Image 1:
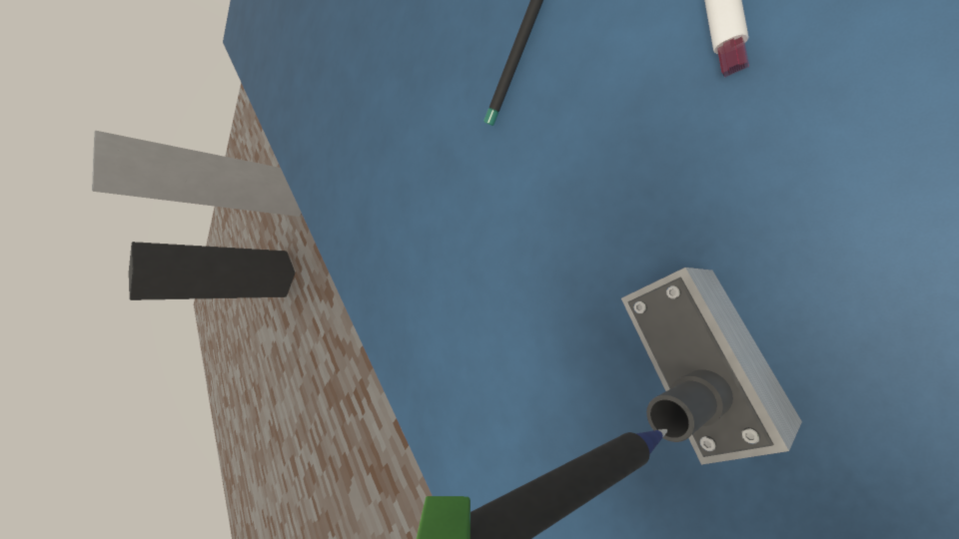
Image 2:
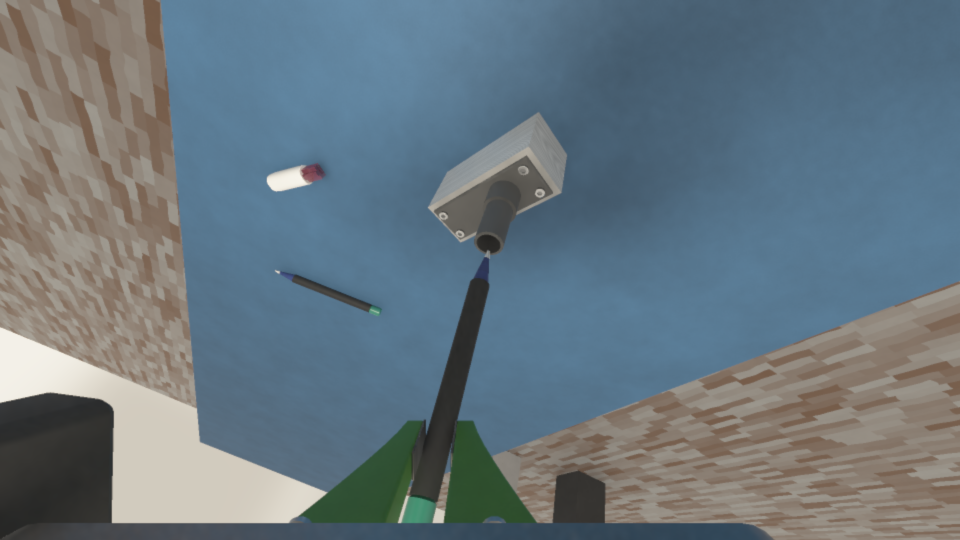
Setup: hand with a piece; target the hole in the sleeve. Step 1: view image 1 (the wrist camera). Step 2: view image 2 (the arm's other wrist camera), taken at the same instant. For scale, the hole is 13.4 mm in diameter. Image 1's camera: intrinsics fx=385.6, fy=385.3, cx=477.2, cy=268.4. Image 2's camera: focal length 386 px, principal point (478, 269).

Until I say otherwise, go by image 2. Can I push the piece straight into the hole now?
No. Swing the piece's back end 2° left and 4° toward the camera, pivoting on its leading end. Shift the piece 2 mm away from the camera. Then push it straight in.
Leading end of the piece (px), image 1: (665, 430)
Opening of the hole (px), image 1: (669, 418)
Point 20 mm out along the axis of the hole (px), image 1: (647, 433)
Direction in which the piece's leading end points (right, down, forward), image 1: [0.76, 0.02, 0.65]
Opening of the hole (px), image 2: (488, 244)
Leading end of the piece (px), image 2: (488, 251)
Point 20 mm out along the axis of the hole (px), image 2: (480, 269)
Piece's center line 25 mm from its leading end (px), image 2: (478, 288)
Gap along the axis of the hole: 7 mm
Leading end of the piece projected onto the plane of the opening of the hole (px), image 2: (491, 242)
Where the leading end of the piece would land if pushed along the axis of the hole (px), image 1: (673, 425)
